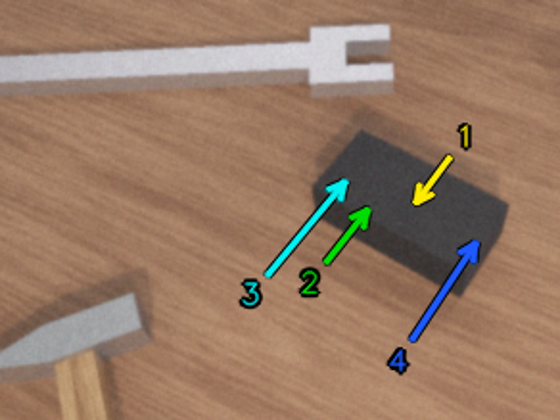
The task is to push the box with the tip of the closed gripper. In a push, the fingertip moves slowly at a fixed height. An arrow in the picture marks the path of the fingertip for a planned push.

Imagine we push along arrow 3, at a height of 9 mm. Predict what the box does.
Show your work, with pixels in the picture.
The push goes from (268, 274) to (344, 182).
In the picture, it goes mostly up.
The center of mass is at (409, 210). Projected to the push's height, it's at (408, 216).
The push's line passes left of the center of mass.
Pushing up, left of the center of mass, turns it clockwise.
Answer: It slides, and turns clockwise by about 30° (seen from above).
